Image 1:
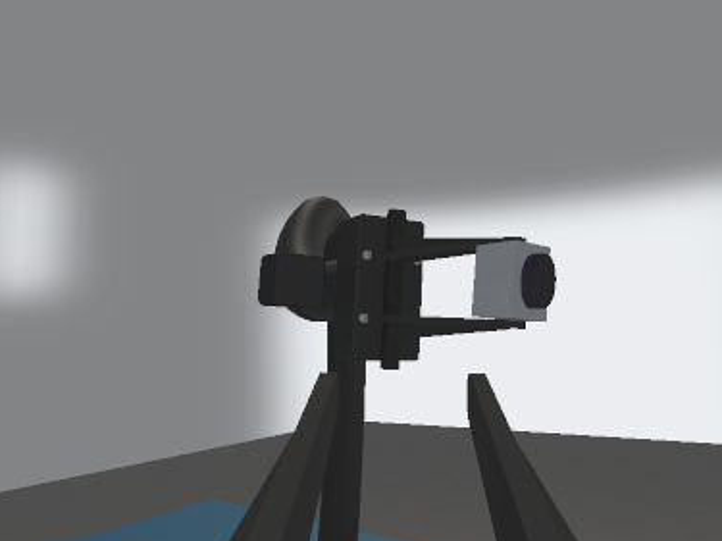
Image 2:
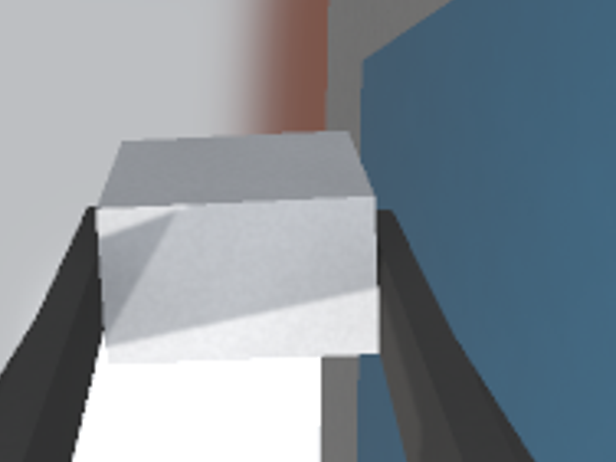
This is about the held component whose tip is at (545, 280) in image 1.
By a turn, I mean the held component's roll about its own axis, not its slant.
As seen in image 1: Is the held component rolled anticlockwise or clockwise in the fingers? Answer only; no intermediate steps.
clockwise
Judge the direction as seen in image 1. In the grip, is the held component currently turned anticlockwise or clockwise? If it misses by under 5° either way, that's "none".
none
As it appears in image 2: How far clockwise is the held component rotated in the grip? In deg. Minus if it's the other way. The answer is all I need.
-3
